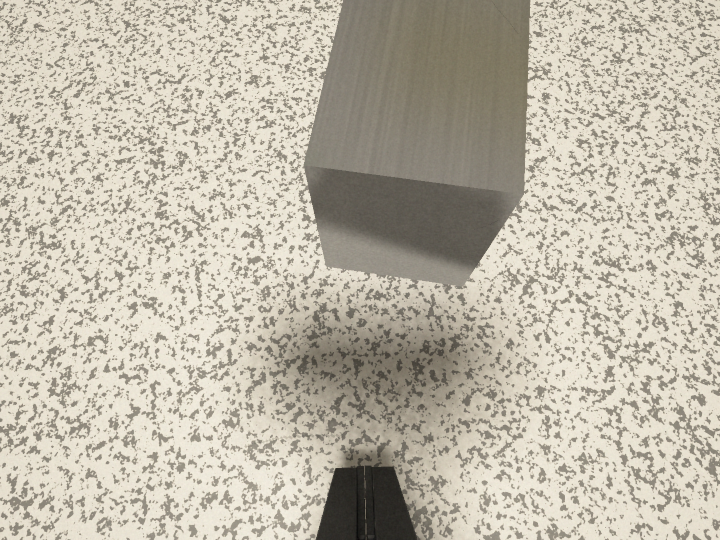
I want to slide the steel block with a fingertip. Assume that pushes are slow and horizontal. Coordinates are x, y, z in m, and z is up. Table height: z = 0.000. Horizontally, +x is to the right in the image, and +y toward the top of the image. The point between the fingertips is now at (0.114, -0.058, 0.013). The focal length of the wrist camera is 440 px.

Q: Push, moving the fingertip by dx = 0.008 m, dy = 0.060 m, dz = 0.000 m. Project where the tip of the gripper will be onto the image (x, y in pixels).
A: (395, 221)

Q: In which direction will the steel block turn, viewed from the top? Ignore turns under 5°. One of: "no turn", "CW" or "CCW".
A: no turn

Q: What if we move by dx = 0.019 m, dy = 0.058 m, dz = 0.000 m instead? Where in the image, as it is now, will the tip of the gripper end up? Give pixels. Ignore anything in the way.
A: (437, 228)

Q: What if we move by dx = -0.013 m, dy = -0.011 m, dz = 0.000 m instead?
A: (301, 539)
